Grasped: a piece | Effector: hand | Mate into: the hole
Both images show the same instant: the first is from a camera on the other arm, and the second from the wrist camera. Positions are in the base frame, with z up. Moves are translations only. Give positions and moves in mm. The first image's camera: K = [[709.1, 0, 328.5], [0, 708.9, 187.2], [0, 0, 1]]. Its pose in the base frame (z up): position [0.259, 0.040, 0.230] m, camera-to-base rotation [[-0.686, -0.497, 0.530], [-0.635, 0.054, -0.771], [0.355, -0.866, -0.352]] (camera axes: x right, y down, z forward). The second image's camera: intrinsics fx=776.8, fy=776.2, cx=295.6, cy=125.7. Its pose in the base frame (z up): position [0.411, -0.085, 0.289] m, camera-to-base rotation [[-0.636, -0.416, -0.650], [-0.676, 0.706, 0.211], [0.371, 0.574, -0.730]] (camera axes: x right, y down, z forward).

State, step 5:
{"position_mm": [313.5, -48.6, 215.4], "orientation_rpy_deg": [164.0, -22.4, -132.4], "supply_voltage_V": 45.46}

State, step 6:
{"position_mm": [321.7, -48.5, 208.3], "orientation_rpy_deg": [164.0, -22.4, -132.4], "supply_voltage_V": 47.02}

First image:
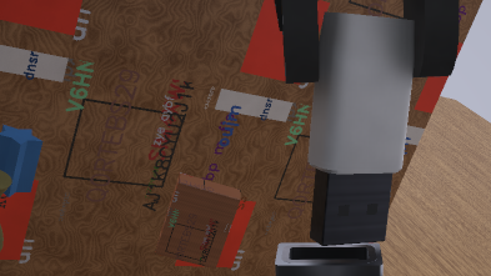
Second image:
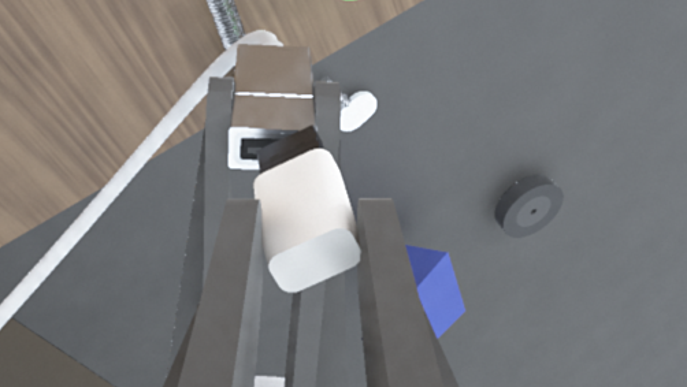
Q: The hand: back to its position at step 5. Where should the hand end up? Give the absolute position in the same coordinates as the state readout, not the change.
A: [313.5, -48.6, 215.4]

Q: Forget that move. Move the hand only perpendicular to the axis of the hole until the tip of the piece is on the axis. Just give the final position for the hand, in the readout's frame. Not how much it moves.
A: [322.5, -45.1, 207.4]
